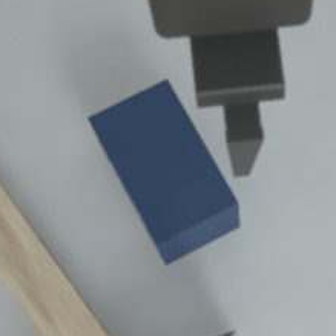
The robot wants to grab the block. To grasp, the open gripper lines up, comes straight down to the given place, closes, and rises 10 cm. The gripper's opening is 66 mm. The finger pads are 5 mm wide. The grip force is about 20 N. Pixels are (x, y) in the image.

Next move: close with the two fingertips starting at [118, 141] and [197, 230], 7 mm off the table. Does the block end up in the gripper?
No.
